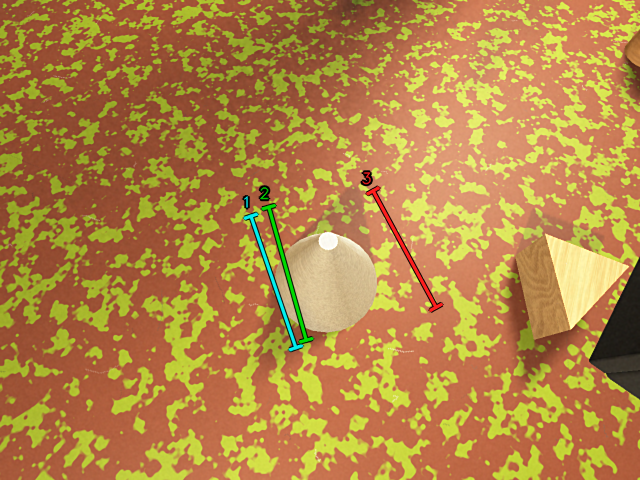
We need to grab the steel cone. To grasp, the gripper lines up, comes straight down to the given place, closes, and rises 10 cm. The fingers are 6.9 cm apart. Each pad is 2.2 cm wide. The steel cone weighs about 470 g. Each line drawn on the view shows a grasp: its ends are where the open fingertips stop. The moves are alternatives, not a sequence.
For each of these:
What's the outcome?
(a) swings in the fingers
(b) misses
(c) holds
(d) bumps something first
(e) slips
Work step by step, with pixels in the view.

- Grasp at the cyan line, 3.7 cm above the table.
Open fingertips: [250, 216] and [295, 347]
Way in: clear.
Between the pads: nothing. They close 0.5 cm to the side of it.
Answer: b

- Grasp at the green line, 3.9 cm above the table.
Open fingertips: [268, 207] and [306, 340]
Way in: clear.
The fingers overlap it by 0.5 cm from their tips.
They meet a corner or a slope.
That's too steep for friction to hold.
Answer: e
